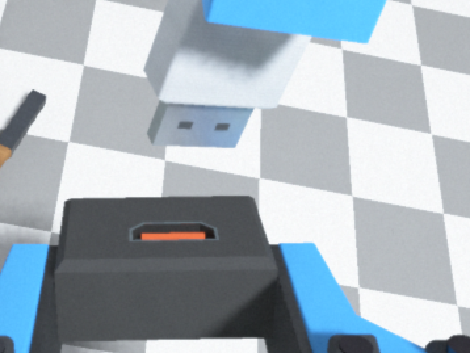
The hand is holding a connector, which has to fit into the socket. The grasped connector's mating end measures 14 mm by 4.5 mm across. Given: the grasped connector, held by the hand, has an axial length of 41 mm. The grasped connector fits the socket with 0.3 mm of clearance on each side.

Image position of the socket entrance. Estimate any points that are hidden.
(173, 231)
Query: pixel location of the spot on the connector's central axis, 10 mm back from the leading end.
(211, 85)
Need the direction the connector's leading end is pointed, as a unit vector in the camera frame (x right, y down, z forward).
[-0.28, 0.79, 0.54]
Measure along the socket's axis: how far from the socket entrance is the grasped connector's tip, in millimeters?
23.3 mm
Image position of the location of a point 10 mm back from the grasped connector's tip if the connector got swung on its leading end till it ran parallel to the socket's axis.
(190, 76)
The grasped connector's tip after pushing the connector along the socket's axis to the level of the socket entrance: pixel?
(186, 266)
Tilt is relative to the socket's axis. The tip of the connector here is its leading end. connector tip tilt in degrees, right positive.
-18
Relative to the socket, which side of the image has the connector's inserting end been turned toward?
Left
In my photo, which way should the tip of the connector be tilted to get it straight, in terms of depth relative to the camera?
Toward the camera
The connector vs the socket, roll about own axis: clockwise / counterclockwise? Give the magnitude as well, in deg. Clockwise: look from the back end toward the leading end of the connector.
18° counterclockwise
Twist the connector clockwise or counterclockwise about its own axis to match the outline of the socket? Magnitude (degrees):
18° clockwise
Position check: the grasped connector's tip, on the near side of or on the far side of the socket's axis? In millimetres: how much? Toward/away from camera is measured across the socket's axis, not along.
10.4 mm to the near side
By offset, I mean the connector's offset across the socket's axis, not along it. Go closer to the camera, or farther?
Farther.
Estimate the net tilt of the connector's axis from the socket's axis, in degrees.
21
